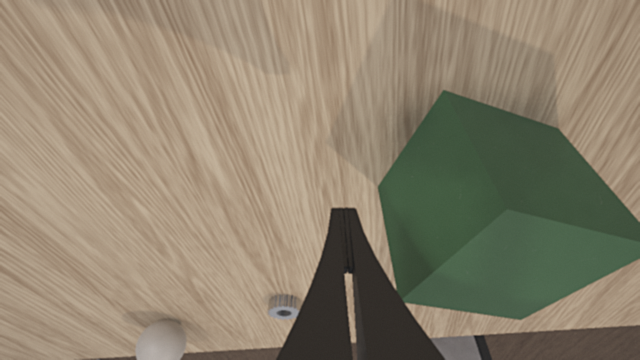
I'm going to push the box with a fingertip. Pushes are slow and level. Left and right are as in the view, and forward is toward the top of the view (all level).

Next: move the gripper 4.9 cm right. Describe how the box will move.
It slides, and turns clockwise by about 15° (seen from above).

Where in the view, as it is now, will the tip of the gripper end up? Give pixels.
(477, 209)

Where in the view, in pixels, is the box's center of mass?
(483, 209)

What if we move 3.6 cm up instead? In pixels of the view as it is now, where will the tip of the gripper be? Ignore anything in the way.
(352, 307)

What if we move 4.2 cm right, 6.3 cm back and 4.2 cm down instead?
(403, 221)

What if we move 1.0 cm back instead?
(341, 226)

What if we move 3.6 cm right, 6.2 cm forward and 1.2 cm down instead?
(492, 20)
